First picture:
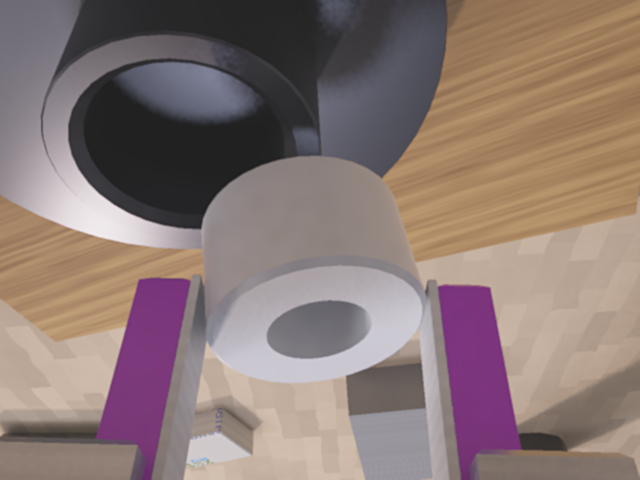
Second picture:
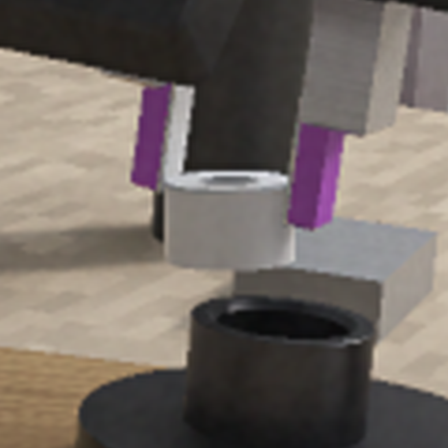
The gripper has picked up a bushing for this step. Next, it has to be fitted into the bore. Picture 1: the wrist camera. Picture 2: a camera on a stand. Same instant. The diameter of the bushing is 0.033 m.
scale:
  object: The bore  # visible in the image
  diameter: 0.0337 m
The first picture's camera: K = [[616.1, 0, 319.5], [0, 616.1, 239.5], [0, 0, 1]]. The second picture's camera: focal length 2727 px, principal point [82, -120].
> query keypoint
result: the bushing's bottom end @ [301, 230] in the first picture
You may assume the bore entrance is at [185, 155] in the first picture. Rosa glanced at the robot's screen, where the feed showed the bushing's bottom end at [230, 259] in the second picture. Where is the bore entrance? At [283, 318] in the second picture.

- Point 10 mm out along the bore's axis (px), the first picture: [179, 198]
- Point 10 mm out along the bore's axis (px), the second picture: [286, 279]
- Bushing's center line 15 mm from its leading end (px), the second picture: [228, 200]
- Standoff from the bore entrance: 10.3 mm
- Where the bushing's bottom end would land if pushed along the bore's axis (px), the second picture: [226, 298]
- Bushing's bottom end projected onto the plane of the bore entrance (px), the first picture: [300, 186]
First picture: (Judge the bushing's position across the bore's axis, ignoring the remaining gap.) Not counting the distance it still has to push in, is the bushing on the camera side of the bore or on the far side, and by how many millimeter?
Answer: On the far side, 5.5 mm.
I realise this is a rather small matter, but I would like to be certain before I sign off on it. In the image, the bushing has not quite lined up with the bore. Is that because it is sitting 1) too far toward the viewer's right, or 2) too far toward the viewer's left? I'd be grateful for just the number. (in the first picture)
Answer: 1
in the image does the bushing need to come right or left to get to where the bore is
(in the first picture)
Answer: left
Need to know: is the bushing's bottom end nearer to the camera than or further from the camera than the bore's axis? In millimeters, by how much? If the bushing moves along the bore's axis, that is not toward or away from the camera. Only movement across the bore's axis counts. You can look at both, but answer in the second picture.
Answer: 14.9 mm further
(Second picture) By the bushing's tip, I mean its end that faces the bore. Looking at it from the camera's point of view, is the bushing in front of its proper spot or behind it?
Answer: behind
